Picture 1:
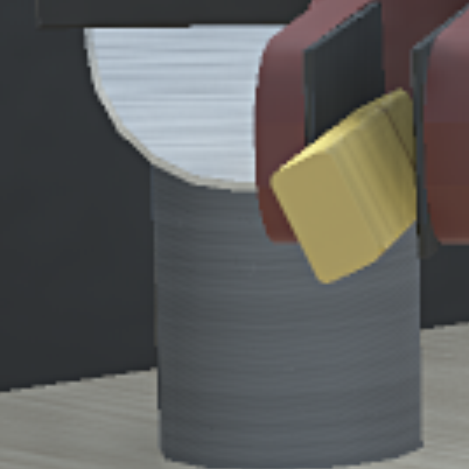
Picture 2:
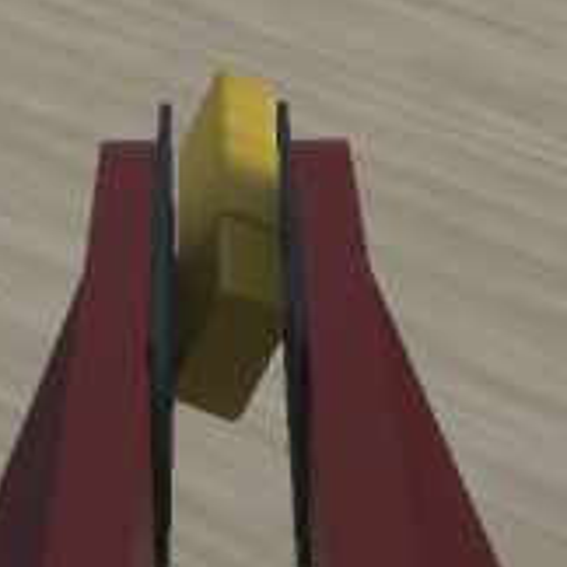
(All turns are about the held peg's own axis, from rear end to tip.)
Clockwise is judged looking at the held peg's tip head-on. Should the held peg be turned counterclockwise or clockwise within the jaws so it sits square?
Clockwise
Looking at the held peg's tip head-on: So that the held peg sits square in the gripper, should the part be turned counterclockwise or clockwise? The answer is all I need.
Clockwise
